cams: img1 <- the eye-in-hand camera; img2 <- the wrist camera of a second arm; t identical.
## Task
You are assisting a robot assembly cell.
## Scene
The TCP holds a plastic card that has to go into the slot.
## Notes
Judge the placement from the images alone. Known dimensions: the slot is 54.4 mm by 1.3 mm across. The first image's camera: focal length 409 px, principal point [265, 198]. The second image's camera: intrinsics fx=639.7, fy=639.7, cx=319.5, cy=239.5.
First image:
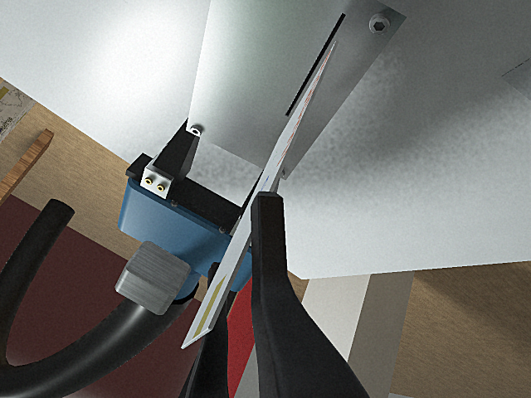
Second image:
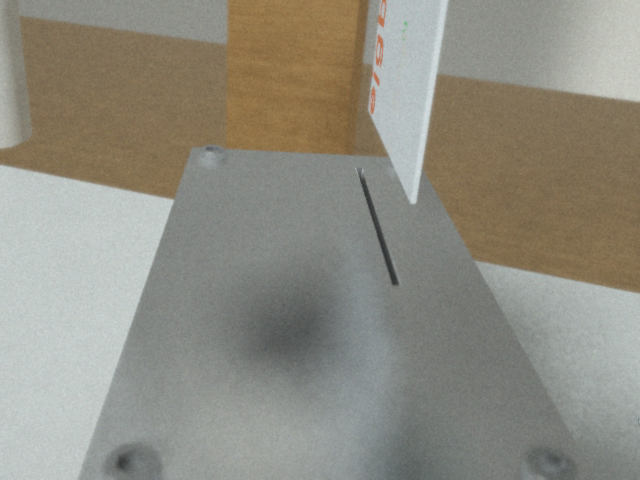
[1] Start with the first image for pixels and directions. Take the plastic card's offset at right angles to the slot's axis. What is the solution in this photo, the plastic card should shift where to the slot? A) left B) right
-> A

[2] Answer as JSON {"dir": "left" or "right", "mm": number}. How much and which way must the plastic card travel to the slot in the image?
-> {"dir": "left", "mm": 1.5}
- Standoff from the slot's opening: 13.8 mm
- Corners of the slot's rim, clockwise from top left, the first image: [340, 16], [344, 18], [288, 115], [286, 113]
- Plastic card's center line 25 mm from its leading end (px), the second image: [404, 18]

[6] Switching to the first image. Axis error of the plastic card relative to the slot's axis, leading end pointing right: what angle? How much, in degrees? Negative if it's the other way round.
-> 0
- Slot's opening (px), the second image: [374, 215]
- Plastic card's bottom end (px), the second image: [387, 149]
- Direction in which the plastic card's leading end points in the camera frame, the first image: [0.36, -0.81, 0.47]

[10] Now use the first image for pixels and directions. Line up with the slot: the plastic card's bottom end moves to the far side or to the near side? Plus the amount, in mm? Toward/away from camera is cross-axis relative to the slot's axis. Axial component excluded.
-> Far side, 2.2 mm

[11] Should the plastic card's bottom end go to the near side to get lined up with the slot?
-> No
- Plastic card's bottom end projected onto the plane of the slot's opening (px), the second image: [379, 211]
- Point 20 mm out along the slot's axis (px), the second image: [386, 122]
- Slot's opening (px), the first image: [310, 73]
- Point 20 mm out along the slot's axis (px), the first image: [292, 112]
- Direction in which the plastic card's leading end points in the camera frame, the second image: [-0.08, 0.89, 0.46]
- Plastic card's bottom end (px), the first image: [304, 97]
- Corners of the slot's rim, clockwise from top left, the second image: [357, 169], [362, 169], [399, 281], [391, 281]
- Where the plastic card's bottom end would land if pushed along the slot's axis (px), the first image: [316, 70]
